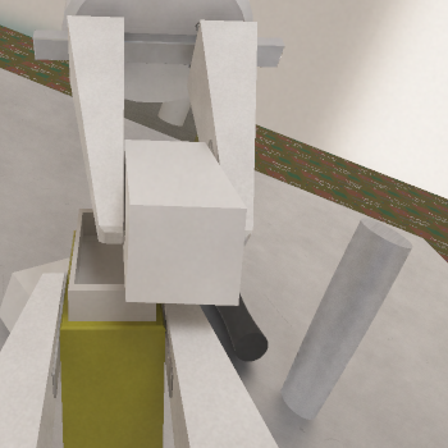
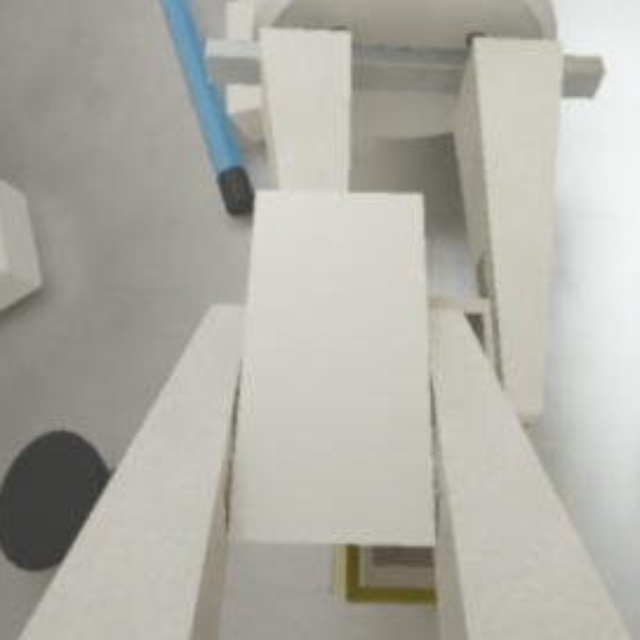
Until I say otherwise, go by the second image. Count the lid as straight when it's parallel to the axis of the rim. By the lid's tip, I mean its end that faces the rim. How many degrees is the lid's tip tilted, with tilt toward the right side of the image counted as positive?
2°

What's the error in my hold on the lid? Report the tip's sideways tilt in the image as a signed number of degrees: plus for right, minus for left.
2°

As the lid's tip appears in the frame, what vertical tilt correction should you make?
Tip tilted down

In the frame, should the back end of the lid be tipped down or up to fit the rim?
up

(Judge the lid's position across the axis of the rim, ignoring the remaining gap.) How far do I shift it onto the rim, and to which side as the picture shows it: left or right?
16.8 mm to the right

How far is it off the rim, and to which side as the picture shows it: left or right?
16.8 mm to the left

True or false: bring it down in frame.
True

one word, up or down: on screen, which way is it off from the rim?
up
